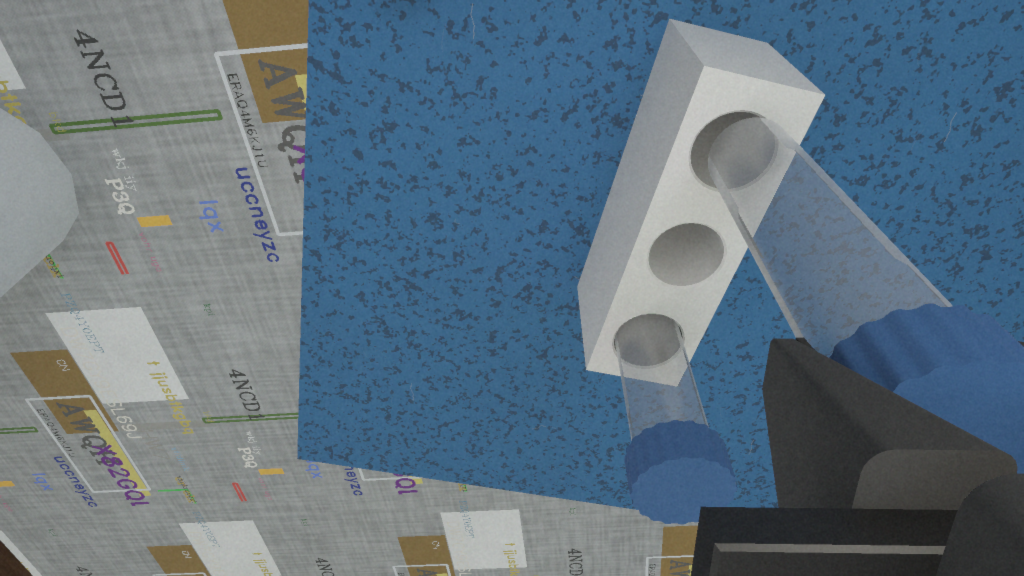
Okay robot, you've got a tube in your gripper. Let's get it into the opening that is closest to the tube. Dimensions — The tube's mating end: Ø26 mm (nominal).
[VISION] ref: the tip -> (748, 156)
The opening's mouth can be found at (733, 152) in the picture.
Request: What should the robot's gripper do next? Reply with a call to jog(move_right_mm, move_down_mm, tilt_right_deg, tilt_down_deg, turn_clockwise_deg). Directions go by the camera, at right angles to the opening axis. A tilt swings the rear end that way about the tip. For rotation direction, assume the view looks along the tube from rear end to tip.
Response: jog(-4.2, 0.1, 3, 4, 0)
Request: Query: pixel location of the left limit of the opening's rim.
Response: (691, 152)
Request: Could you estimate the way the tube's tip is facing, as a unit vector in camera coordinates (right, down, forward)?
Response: [0.07, -0.51, 0.86]
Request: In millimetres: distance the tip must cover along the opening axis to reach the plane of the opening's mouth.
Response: 3.2 mm
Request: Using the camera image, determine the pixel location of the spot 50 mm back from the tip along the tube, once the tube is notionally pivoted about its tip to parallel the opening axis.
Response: (801, 236)
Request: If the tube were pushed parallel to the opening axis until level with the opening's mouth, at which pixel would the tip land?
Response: (746, 152)
